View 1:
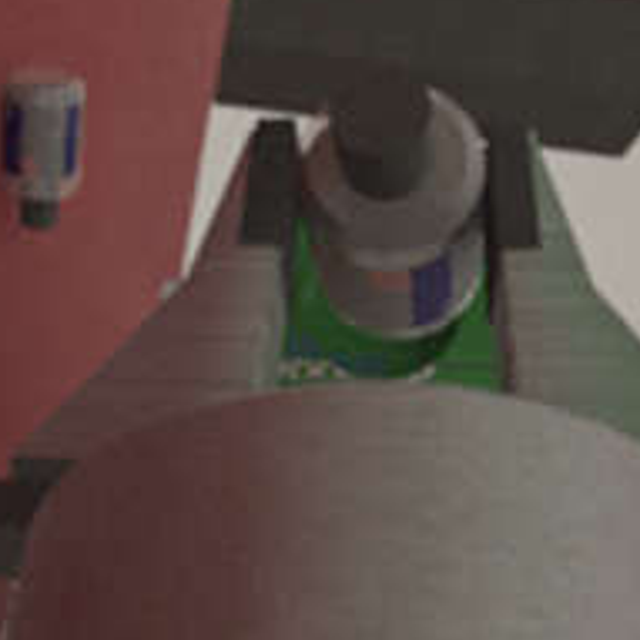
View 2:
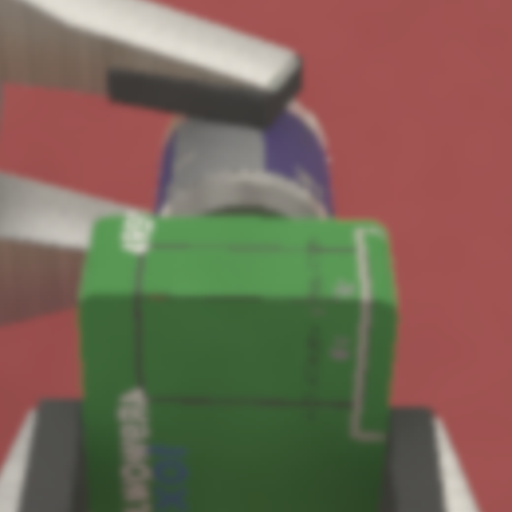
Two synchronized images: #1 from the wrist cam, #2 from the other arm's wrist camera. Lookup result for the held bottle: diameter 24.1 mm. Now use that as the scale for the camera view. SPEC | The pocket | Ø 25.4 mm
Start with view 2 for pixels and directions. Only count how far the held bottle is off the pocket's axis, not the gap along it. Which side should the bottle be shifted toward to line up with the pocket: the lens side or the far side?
the far side
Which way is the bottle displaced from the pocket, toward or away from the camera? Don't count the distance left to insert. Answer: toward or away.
toward
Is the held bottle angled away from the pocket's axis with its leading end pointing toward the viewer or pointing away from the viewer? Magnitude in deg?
3 deg toward
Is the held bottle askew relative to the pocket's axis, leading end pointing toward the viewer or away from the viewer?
toward
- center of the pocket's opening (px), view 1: (382, 305)
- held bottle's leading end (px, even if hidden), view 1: (399, 266)
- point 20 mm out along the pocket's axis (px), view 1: (382, 256)
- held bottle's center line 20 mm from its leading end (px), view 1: (393, 208)
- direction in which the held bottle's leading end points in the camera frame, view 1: [0.18, 0.44, 0.88]
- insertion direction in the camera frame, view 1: [0.12, 0.44, 0.89]
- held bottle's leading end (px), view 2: (243, 275)
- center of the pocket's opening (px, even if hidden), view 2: (237, 363)
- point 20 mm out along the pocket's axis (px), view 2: (239, 269)
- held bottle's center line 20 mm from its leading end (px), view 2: (244, 201)
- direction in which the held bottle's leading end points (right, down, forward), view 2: [-0.10, 0.61, -0.78]
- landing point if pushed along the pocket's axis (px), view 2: (242, 346)
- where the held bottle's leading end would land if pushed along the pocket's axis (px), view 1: (398, 301)
